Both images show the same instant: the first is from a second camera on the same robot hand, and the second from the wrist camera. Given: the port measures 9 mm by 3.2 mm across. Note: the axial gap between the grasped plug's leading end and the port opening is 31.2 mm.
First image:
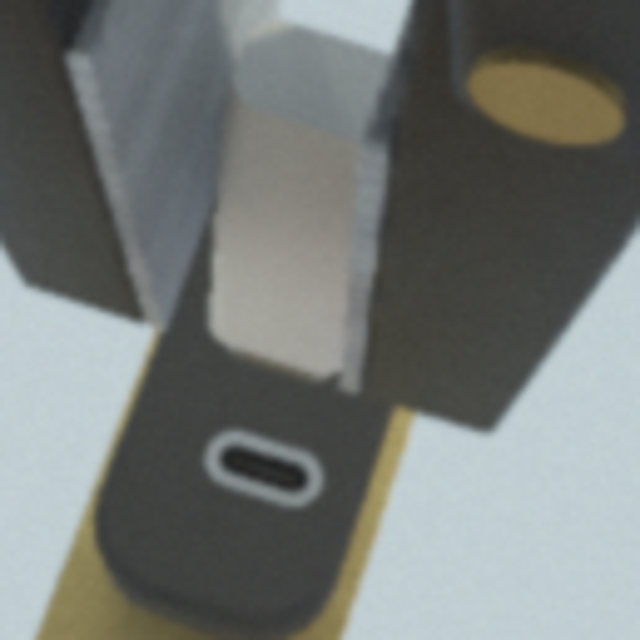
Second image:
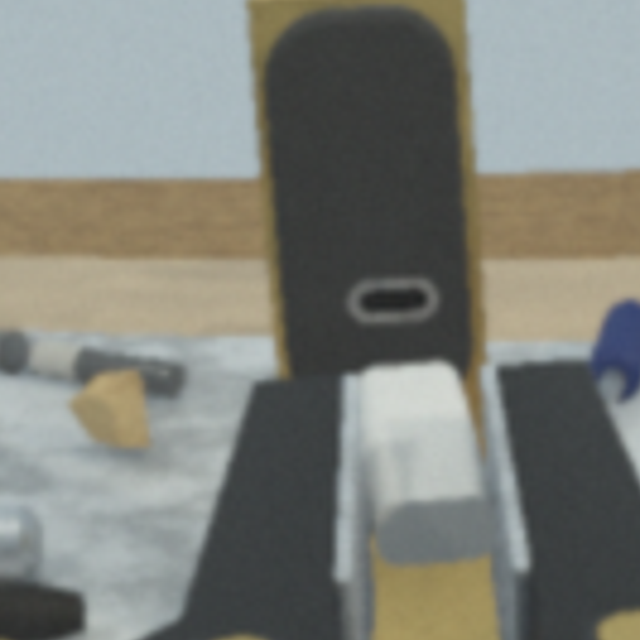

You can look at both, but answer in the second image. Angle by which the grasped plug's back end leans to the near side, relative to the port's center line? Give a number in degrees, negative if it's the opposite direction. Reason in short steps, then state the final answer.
Tip at [403, 373]
30 mm back along its center line: [423, 472]
If it were straight, that would be at [406, 473]
The difference has a component of 0.0 px to the far side
At about 10.21 px/mm, that's 0.0 / 10.21 = 0.0 mm
Its back end leans asin(0.0 / 30) = 0° that way
Answer: 0
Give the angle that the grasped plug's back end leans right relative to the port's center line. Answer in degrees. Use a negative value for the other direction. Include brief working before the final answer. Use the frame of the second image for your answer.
Tip at [403, 373]
30 mm back along its center line: [423, 472]
If it were straight, that would be at [406, 473]
The difference has a component of 16.7 px right
At about 11.09 px/mm, that's 16.7 / 11.09 = 1.5 mm
Its back end leans asin(1.5 / 30) = 3° that way, so its tip points left
Answer: 3
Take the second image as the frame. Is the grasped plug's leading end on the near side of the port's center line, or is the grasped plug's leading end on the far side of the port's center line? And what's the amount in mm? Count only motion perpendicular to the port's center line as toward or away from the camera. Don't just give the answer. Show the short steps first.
The second image: tip at [403, 373], port at [393, 300]
The first image: tip at [278, 356], port at [263, 468]
Let g be the gap along the axis, d the offset away from the second image's camera, and s the offset to the right in the second image
s ≈ 1.0 mm
In the second image it looks 7.9 mm out along the axis: 0.26 g + 0.97 d - 0.01 s = 7.9
In the first image it looks 8.8 mm out along the axis: 0.29 g - 0.9 d - 0.33 s = 8.8
Solving: g = 31.0 mm, d = -0.2 mm
Answer: 0.2 mm to the near side
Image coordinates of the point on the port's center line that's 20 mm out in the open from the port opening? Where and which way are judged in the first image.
[264, 400]
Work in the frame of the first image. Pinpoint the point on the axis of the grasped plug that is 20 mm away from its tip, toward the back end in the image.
[296, 255]
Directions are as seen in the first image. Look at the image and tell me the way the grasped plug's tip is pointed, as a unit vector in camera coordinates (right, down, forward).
[-0.09, 0.45, 0.89]
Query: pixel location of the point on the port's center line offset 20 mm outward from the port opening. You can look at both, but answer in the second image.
[393, 345]
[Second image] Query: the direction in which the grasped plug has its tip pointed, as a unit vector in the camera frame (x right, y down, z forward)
[-0.02, -0.10, 0.99]
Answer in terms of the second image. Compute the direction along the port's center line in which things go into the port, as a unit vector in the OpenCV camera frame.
[0.03, -0.10, 0.99]
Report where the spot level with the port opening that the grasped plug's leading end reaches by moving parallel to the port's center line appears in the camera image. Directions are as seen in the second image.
[401, 299]
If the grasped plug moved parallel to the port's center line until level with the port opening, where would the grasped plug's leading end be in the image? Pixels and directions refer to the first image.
[274, 470]
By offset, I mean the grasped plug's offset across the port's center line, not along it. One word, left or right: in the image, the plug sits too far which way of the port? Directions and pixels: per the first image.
right
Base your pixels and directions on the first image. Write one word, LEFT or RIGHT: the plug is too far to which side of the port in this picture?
RIGHT
